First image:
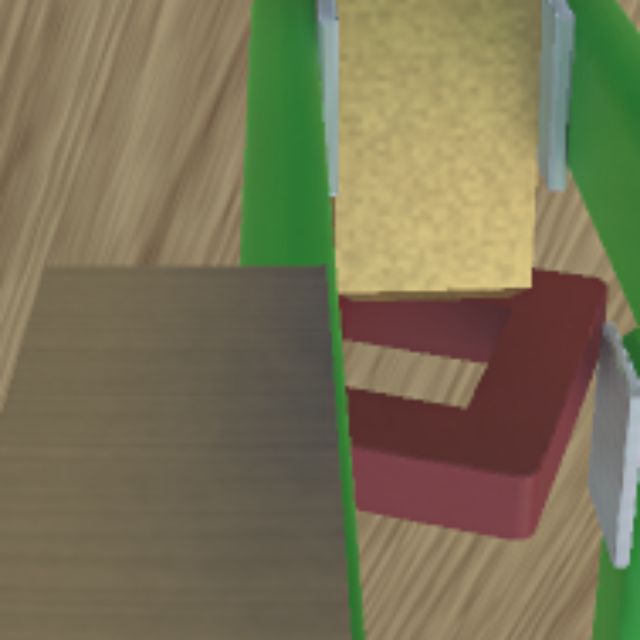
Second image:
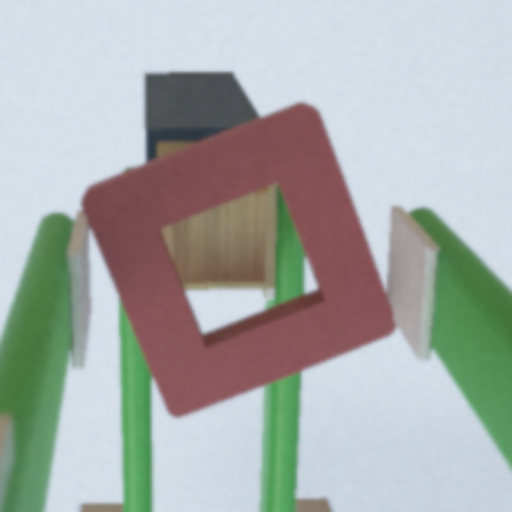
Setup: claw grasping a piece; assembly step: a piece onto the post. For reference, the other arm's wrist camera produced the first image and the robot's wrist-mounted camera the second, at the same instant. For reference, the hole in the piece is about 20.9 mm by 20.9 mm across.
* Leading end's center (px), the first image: (400, 340)
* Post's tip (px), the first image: (425, 267)
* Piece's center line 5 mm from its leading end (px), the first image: (400, 376)
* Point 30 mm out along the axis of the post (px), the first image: (419, 495)
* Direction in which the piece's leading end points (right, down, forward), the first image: [-0.02, -0.94, -0.33]
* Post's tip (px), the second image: (219, 239)
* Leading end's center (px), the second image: (238, 255)
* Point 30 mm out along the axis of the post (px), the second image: (233, 297)
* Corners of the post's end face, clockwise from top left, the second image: (172, 194), (266, 193), (264, 282), (172, 283)
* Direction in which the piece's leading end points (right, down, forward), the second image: [0.00, -0.14, 0.99]
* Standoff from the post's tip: 8.9 mm
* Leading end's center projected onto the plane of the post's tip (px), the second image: (234, 239)
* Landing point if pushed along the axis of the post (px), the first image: (401, 268)

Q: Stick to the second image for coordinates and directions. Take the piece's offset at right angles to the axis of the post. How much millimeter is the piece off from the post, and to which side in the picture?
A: 2.4 mm to the right

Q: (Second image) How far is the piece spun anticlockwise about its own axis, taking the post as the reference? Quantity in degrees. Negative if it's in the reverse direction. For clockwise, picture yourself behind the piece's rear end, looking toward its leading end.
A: 21

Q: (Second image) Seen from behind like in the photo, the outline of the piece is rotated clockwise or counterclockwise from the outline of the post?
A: counterclockwise

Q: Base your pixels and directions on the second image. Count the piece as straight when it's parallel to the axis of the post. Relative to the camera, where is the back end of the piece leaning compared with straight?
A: Toward the camera

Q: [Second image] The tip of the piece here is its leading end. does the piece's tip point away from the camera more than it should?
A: yes

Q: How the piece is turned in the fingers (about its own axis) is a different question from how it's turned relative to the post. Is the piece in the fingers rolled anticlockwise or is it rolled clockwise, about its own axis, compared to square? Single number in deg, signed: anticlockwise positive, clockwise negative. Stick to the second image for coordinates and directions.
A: 21

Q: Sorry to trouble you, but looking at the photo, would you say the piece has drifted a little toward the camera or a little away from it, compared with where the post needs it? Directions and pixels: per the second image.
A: away

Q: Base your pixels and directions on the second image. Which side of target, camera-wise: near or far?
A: Far.
